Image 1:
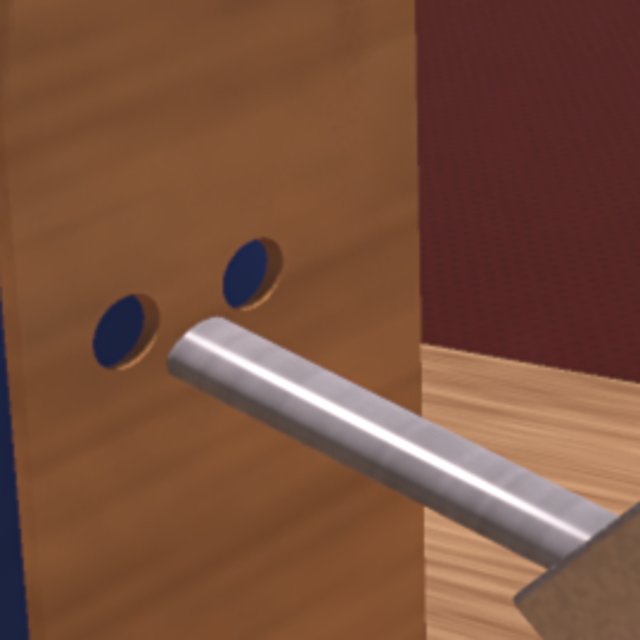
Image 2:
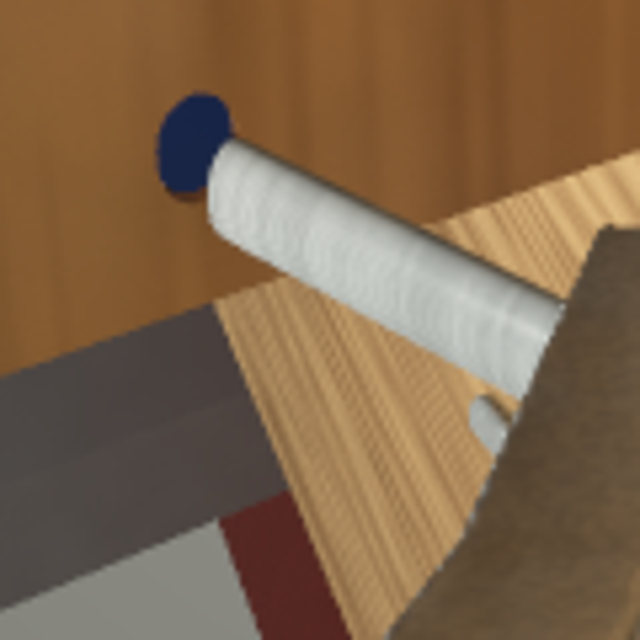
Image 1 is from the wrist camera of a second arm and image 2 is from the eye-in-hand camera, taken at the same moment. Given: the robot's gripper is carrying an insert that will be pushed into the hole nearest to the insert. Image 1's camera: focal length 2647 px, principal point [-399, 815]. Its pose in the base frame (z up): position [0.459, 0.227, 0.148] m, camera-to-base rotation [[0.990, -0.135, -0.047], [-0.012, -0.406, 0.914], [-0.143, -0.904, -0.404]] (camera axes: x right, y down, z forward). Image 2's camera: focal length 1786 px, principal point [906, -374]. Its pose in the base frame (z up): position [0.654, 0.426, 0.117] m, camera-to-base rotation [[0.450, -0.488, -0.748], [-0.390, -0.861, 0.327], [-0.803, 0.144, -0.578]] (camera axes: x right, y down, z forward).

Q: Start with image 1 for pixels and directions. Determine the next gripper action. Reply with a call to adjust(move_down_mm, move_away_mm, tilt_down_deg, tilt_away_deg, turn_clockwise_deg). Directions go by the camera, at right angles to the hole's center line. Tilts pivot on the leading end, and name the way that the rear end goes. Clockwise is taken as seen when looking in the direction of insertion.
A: adjust(-0.7, -0.4, -20, -9, 2)
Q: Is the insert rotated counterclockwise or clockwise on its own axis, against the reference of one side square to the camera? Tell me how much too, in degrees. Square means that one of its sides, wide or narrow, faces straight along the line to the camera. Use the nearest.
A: 30.4 deg counterclockwise
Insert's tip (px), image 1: [193, 345]
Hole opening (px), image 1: [126, 331]
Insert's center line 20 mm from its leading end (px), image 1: [390, 444]
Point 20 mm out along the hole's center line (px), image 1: [324, 349]
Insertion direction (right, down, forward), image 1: [-0.69, -0.20, 0.69]
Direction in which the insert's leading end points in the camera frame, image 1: [-0.72, -0.50, 0.48]
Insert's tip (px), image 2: [233, 188]
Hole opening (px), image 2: [197, 149]
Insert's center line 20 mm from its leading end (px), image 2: [414, 282]
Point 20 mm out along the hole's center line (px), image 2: [278, 288]
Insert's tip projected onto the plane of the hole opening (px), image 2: [207, 144]
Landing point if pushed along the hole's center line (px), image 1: [128, 339]
